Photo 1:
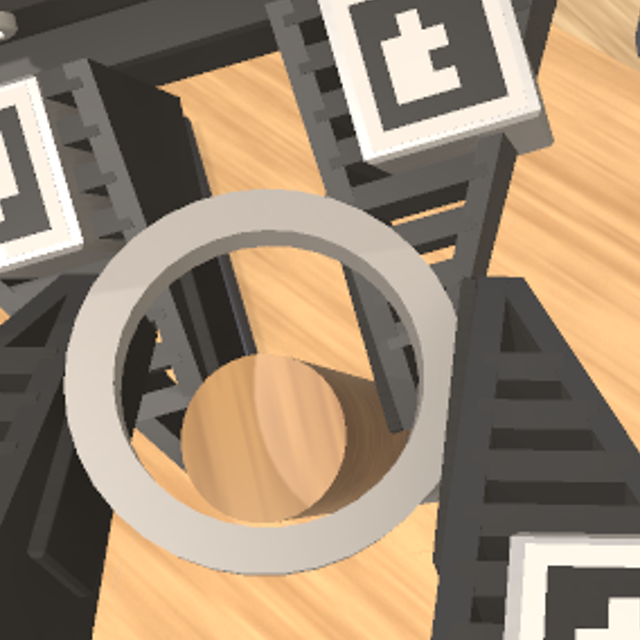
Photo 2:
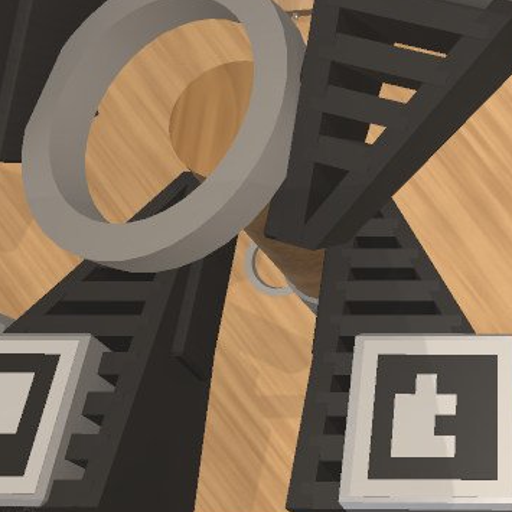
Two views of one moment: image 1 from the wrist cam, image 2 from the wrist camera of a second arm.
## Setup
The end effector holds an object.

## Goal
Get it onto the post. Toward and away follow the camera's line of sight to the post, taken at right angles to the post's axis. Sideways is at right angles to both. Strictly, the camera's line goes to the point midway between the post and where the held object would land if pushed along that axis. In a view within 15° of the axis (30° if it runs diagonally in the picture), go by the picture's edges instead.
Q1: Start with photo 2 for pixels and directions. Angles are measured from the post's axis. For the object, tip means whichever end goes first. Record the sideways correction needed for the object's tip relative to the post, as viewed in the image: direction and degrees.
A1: Left, 16°

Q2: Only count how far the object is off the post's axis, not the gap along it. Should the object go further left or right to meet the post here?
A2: right

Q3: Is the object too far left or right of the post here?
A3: left

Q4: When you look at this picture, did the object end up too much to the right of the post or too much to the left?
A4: left
